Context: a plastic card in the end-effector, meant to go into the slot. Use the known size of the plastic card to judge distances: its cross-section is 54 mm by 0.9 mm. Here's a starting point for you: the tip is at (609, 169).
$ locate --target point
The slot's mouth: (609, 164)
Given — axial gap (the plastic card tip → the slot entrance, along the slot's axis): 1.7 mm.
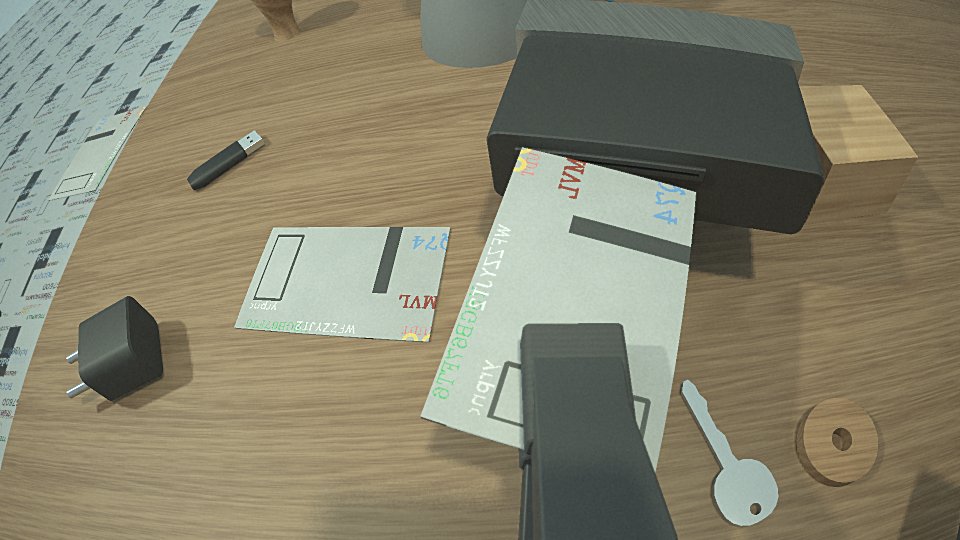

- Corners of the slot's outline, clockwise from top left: (524, 154), (696, 174), (695, 177), (524, 157)
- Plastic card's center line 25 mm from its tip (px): (594, 234)
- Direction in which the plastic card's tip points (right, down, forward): [0.30, -0.81, 0.49]
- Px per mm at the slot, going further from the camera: 2.4
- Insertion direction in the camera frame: [0.25, -0.81, 0.54]
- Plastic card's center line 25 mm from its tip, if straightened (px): (600, 233)
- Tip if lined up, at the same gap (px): (609, 168)

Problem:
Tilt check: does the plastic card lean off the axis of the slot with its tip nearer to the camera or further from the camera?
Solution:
Nearer

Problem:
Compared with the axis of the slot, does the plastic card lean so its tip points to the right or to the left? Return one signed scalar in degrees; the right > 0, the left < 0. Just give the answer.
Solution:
4

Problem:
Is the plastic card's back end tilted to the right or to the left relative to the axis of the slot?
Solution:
Left

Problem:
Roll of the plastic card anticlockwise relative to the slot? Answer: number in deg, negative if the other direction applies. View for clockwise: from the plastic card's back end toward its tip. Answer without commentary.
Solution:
-8
